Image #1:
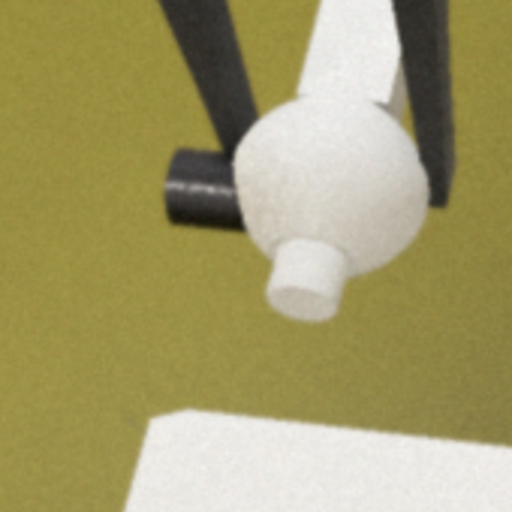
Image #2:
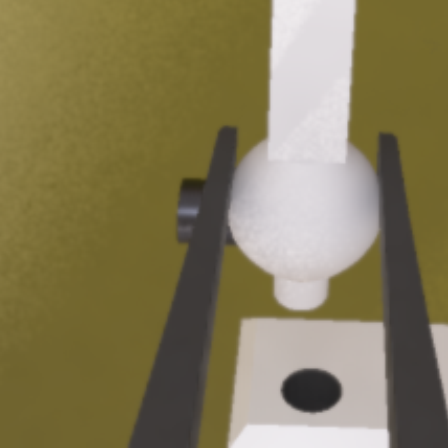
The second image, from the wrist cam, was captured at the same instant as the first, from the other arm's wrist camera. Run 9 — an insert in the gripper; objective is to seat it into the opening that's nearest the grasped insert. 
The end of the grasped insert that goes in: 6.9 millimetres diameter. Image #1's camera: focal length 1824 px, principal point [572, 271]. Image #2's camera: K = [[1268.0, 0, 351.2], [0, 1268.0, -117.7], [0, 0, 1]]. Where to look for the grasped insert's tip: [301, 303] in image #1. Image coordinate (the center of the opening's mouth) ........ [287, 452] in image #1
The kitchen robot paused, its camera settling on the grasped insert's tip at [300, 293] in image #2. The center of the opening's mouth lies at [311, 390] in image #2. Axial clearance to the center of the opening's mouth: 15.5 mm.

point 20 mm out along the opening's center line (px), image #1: [332, 266]
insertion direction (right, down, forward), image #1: [-0.14, 0.85, -0.51]
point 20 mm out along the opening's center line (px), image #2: [318, 264]
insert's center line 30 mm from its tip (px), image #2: [310, 86]
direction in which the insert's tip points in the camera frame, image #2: [-0.05, 0.93, 0.35]
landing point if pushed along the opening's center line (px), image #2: [296, 389]
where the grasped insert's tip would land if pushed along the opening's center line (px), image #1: [265, 449]
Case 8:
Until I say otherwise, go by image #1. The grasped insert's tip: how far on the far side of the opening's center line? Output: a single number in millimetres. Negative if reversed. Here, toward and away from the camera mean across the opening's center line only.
0.5
